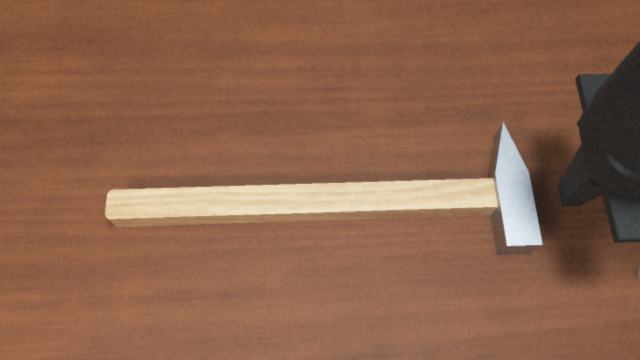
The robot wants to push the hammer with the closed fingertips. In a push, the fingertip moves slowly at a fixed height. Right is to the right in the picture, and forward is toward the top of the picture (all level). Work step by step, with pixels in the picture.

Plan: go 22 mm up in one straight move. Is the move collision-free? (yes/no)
Path of the gripper's tip: (567, 196) to (583, 183)
Height above the table: 12 mm to 34 mm
Nothing is in the way.
Answer: yes
